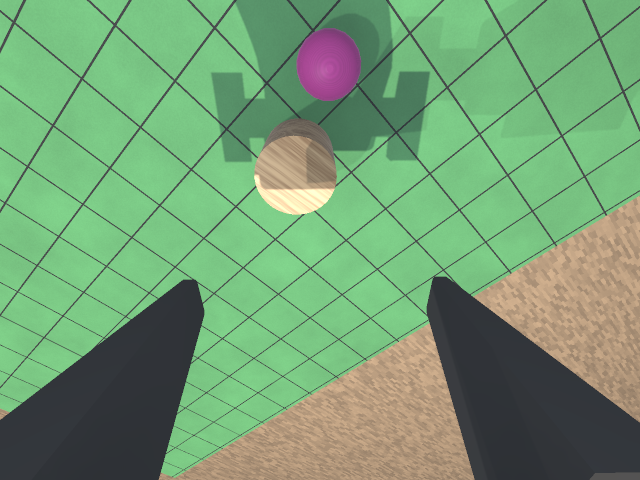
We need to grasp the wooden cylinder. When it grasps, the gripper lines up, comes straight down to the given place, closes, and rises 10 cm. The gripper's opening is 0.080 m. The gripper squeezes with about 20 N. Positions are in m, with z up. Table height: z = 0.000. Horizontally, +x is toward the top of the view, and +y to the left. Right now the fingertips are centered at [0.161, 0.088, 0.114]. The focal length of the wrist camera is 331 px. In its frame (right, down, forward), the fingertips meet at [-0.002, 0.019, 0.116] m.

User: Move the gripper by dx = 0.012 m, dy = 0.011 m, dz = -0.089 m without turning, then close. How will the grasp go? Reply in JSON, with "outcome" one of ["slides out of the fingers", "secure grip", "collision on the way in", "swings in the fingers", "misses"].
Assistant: {"outcome": "secure grip"}

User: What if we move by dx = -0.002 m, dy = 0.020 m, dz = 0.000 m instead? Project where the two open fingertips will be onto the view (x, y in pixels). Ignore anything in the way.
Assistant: [145, 301] and [372, 298]

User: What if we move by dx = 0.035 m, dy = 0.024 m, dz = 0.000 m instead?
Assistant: [94, 204] and [367, 202]
